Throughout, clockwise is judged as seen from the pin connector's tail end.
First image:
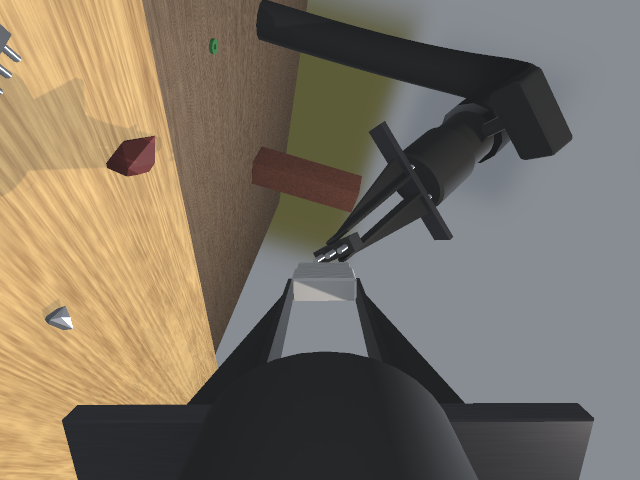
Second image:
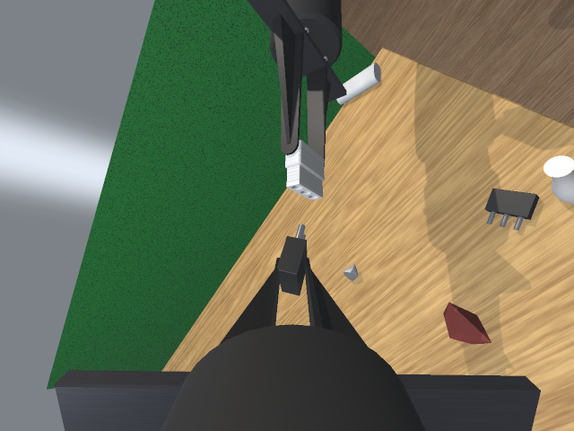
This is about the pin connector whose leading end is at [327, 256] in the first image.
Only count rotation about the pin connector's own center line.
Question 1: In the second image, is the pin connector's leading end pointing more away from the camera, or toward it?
Away
